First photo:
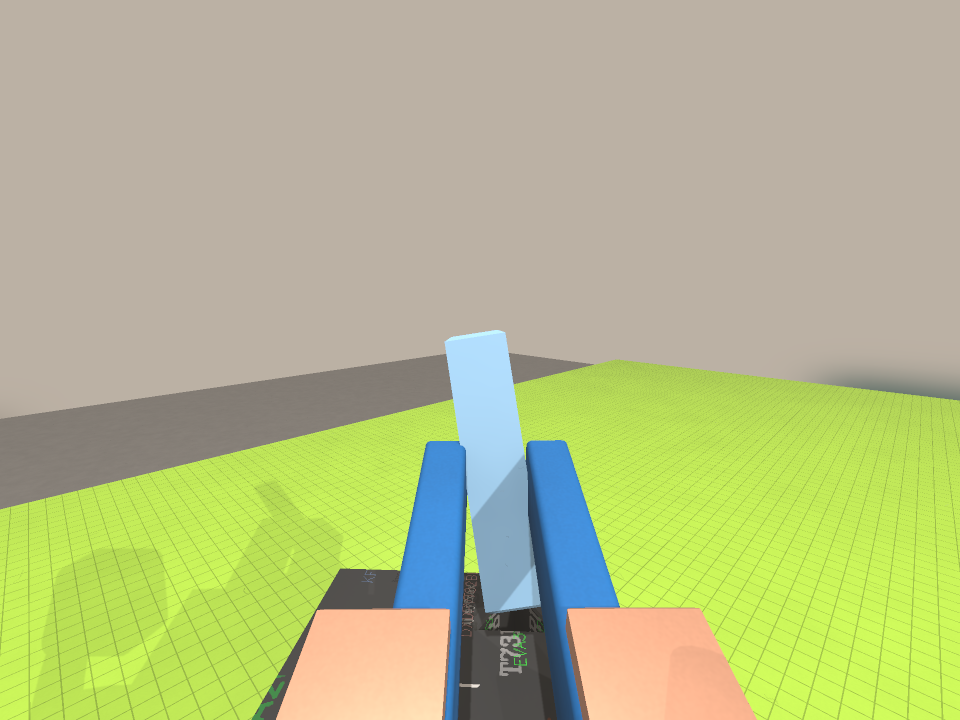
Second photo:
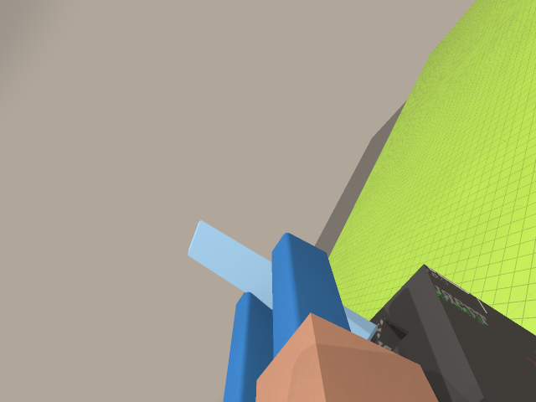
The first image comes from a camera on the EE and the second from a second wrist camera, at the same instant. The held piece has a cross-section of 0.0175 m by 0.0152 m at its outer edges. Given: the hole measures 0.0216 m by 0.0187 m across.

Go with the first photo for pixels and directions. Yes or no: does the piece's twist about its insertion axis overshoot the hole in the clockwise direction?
No

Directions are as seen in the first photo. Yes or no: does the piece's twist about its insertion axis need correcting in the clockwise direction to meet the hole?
Yes

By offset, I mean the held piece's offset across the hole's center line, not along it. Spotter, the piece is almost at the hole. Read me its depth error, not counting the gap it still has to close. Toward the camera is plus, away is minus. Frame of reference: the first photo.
+5.8 mm

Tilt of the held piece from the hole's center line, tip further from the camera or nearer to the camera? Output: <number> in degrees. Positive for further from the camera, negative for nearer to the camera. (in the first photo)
-11

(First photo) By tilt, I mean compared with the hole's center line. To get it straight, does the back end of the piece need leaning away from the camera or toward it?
Toward the camera

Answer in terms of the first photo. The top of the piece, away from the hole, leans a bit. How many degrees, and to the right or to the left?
9° to the left

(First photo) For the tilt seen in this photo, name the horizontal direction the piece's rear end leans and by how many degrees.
Left, 9°
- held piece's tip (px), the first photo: (516,603)
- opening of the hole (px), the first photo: (514,613)
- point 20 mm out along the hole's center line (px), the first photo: (515,553)
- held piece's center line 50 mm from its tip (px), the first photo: (489,430)
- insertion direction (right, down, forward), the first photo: [0.01, 0.99, 0.16]
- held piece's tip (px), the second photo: (368,338)
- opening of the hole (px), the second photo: (385,339)
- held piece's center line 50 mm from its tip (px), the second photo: (254,267)
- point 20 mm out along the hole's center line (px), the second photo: (341,310)
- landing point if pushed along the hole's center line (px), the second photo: (387,350)
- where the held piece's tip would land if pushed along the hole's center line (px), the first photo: (515,628)
